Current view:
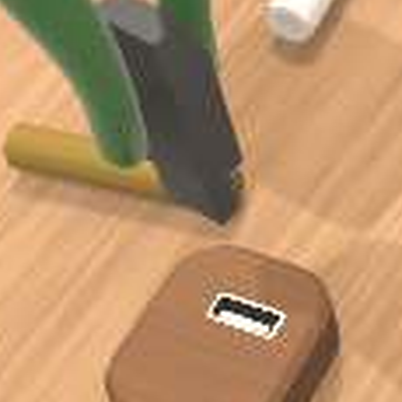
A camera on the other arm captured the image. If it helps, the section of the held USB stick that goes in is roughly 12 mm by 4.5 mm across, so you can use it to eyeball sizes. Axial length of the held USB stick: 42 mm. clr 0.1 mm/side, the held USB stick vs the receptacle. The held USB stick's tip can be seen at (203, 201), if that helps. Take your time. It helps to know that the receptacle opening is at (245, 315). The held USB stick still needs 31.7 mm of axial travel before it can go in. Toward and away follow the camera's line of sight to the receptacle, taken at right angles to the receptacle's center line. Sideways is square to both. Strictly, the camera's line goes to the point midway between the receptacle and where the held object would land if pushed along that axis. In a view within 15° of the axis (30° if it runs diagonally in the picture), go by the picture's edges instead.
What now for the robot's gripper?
Twist the held USB stick 11° counterclockwise, as seen from its upper end. Shift the held USB stick 1 mm towards the camera. Then slide it straight in.
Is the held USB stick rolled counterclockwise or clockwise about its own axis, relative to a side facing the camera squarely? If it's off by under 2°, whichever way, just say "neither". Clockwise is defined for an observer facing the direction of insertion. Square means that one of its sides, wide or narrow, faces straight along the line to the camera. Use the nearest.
Counterclockwise
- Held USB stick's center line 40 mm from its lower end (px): (138, 26)
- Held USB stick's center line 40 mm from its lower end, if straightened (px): (138, 26)
